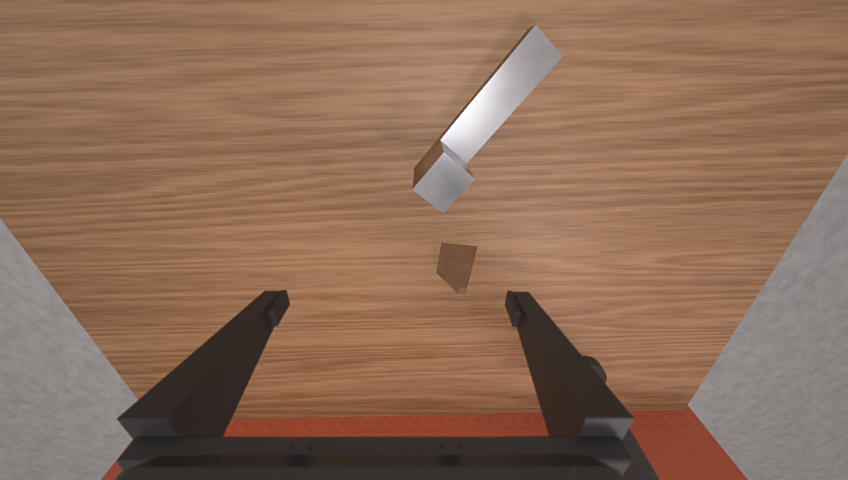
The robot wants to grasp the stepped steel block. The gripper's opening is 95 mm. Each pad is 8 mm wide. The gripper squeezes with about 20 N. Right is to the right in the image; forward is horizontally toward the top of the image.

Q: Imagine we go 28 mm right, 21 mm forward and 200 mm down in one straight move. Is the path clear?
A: Yes
